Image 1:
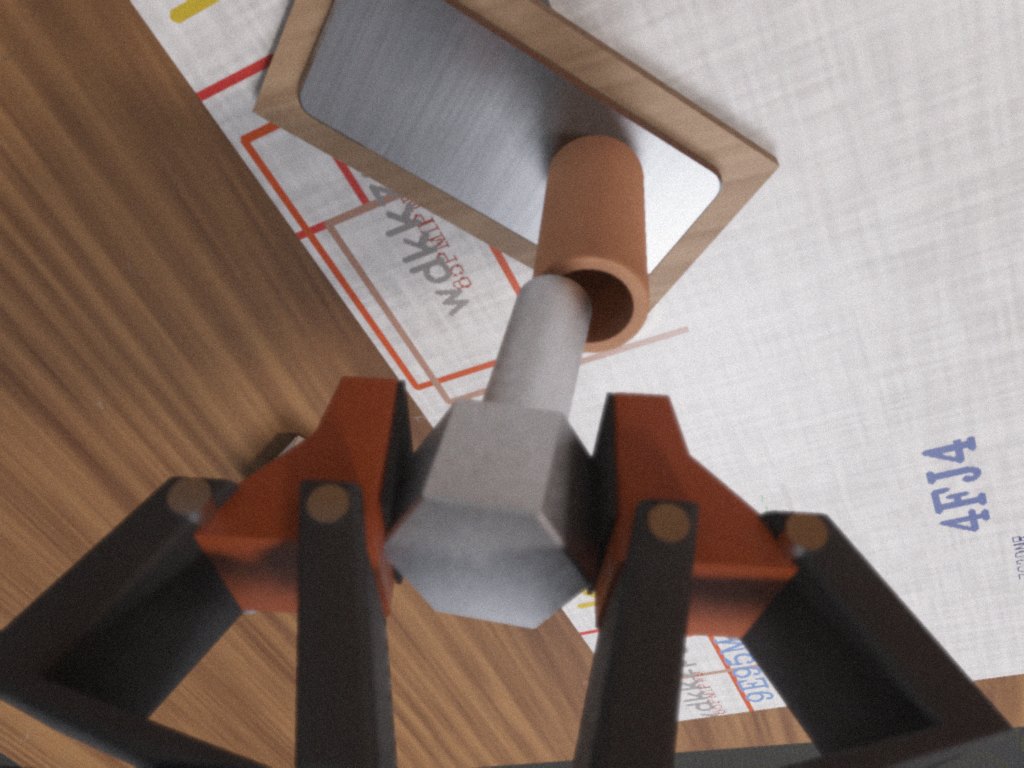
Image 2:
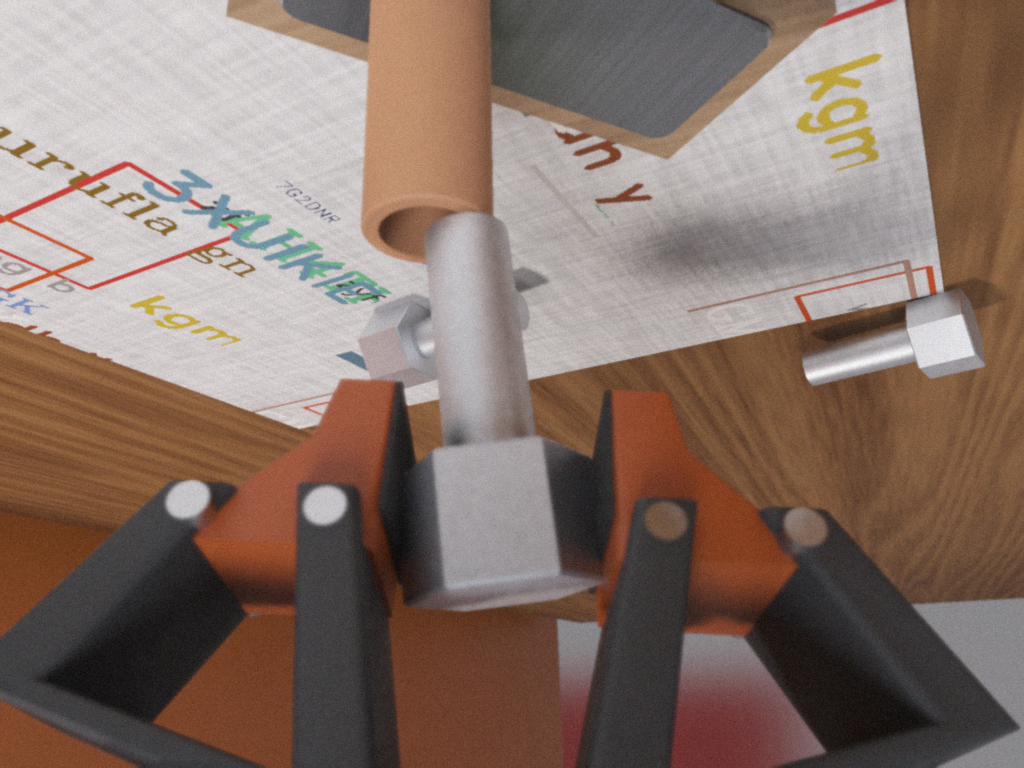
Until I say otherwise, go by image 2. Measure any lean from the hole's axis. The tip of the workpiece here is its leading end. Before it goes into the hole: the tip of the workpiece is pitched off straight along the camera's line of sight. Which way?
Away from the lens
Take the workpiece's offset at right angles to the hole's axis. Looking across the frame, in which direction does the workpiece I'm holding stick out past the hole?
To the right.
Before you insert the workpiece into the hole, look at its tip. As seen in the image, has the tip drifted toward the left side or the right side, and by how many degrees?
The left side, 5 degrees
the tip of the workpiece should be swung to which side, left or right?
right
